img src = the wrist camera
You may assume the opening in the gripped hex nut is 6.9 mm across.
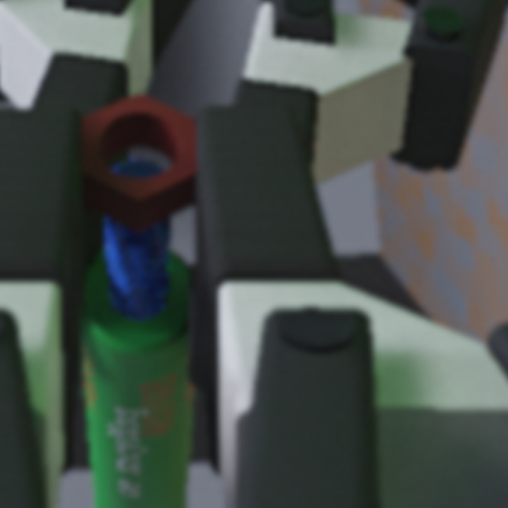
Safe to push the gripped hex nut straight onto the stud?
Not yet. Tilt the gripped hex nut's back end 6 degrees towards the camera, pivoting on its leading end. Then slide it straight on.
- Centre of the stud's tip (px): (138, 187)
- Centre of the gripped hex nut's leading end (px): (138, 180)
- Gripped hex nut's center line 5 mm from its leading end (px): (139, 145)
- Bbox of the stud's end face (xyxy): [105, 158, 171, 217]
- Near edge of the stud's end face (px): (138, 217)
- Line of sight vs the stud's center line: 30 degrees
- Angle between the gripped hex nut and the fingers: 61 degrees
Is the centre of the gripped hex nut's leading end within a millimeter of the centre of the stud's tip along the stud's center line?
Yes
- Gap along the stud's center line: 1 mm
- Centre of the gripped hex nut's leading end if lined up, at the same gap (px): (138, 183)
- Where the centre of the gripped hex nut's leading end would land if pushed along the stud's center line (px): (138, 184)
